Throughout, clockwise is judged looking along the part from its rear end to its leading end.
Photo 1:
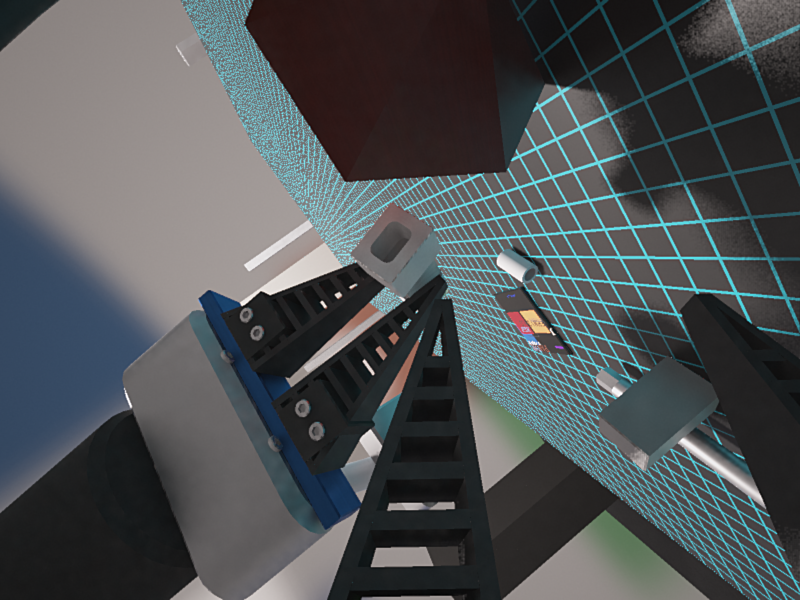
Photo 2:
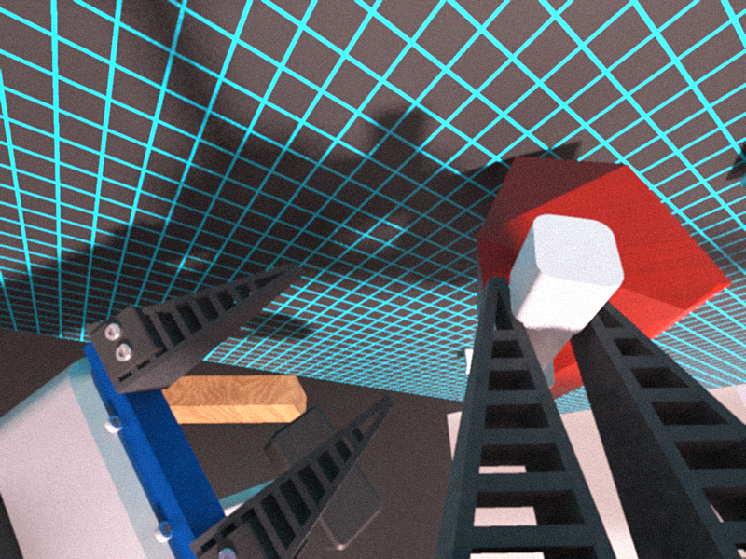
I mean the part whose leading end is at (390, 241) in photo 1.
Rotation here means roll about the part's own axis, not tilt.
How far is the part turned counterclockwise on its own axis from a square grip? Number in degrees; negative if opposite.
-13

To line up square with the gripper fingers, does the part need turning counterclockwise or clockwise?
counterclockwise
